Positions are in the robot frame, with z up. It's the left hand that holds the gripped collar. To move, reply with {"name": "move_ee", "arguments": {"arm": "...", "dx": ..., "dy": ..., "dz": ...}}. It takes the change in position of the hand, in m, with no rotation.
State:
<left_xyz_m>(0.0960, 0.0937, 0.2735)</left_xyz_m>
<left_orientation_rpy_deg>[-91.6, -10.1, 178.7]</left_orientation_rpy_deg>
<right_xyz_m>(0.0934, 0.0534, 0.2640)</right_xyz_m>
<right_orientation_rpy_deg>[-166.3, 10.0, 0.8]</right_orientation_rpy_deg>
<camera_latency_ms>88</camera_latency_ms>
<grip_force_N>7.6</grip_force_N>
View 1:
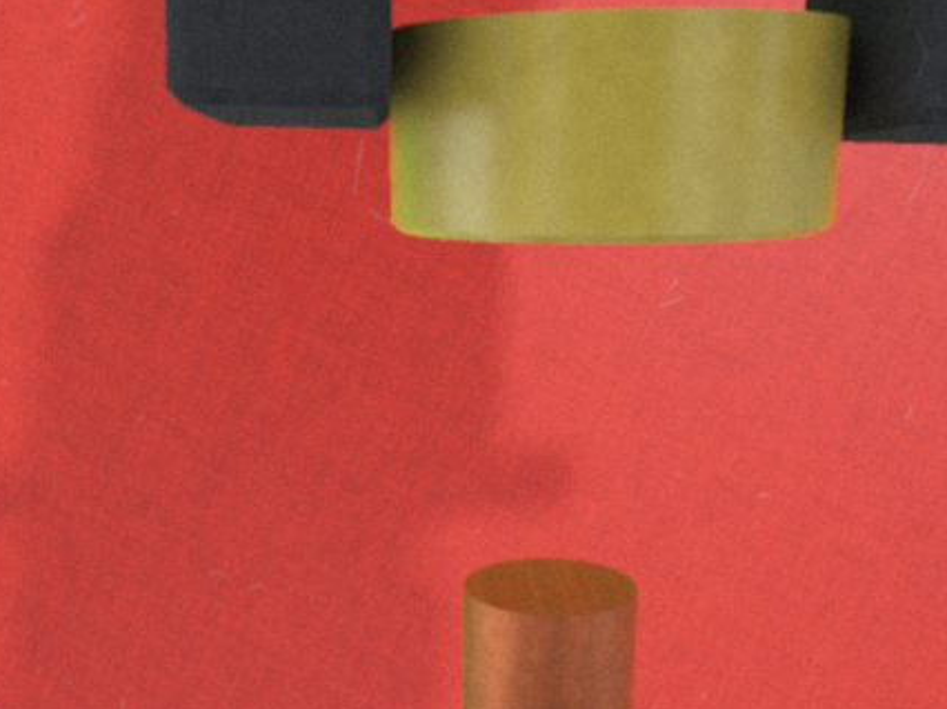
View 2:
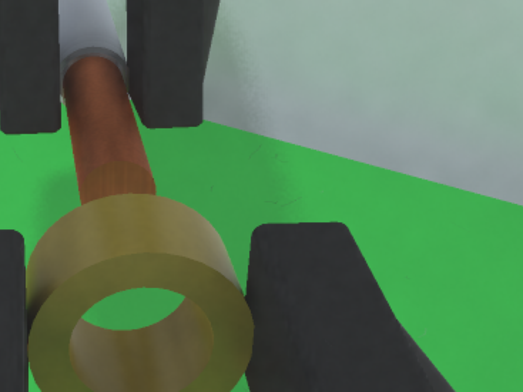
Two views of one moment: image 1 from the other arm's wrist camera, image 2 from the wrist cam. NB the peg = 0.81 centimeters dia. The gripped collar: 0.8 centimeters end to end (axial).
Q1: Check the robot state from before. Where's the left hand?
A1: (0.0960, 0.0937, 0.2735)

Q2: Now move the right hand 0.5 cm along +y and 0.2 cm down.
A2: {"name": "move_ee", "arguments": {"arm": "right", "dx": 0.0000, "dy": 0.0050, "dz": -0.0020}}
